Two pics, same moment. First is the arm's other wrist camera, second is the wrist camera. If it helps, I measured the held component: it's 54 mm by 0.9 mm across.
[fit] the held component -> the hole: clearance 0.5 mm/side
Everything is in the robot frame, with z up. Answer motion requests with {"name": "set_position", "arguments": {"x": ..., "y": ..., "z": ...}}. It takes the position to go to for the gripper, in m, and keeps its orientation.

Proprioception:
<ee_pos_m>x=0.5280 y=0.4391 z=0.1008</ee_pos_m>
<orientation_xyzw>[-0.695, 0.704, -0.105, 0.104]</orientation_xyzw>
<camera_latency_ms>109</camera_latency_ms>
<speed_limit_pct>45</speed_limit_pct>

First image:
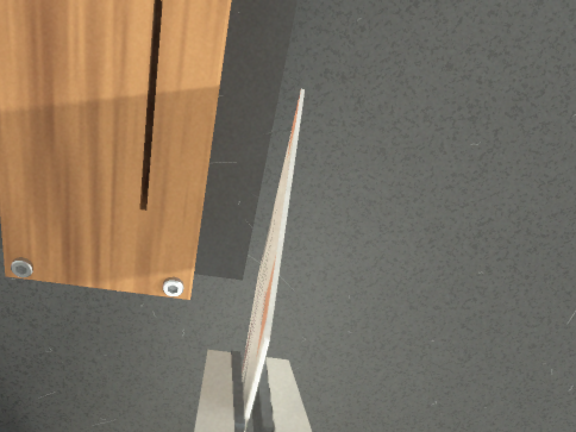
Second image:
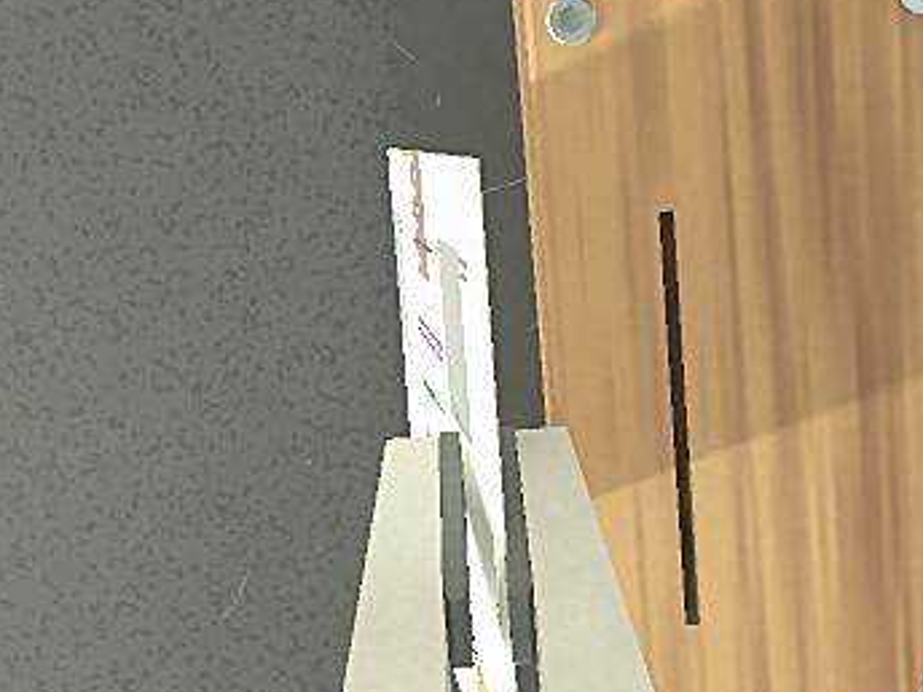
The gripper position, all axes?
x=0.5280 y=0.4391 z=0.1008
